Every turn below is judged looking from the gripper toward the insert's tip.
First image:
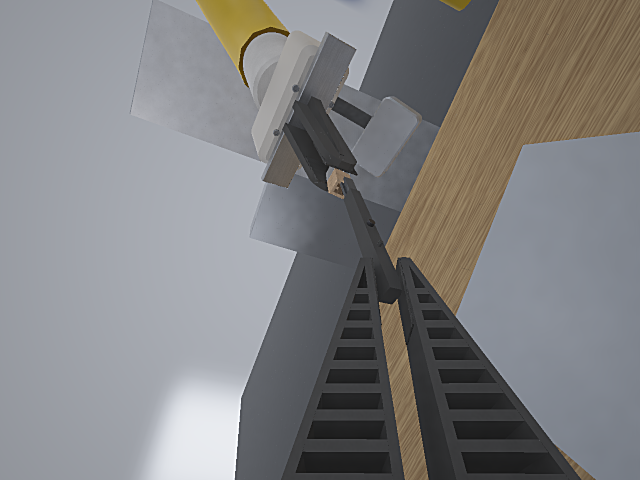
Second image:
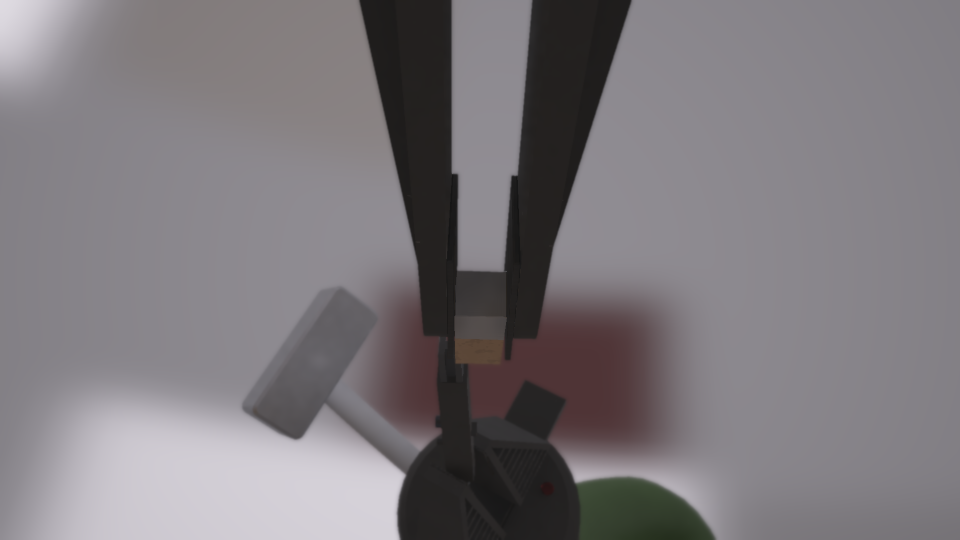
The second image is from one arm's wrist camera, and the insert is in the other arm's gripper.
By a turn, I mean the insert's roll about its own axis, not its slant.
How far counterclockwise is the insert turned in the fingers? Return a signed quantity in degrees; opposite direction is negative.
-27
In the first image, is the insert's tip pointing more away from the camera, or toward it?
Away
